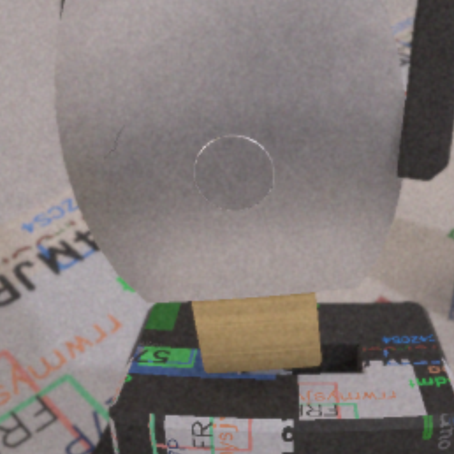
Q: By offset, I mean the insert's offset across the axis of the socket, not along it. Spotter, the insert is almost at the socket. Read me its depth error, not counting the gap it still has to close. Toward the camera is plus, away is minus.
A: +7 mm

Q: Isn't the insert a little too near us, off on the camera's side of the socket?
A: Yes

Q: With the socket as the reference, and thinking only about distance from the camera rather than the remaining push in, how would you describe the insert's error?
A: Closer to the camera than the target

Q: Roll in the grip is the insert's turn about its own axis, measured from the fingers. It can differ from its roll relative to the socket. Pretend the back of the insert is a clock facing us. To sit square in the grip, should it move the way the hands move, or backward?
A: It should move the way the hands move, 21°.

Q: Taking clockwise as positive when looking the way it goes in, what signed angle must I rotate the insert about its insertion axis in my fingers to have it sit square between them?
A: 21°

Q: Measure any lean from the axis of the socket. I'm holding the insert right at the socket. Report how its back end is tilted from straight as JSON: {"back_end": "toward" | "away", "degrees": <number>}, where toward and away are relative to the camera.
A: {"back_end": "toward", "degrees": 4}

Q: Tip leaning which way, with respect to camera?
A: Away from the camera.

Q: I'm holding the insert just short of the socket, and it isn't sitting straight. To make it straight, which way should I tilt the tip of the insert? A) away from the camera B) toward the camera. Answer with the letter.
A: B

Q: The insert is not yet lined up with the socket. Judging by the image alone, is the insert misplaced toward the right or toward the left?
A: Toward the left

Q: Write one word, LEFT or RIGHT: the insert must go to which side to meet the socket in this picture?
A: RIGHT

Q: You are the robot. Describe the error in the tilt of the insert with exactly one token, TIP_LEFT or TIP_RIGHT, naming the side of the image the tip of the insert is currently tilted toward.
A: TIP_RIGHT

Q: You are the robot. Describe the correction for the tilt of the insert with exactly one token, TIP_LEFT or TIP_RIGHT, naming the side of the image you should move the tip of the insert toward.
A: TIP_LEFT
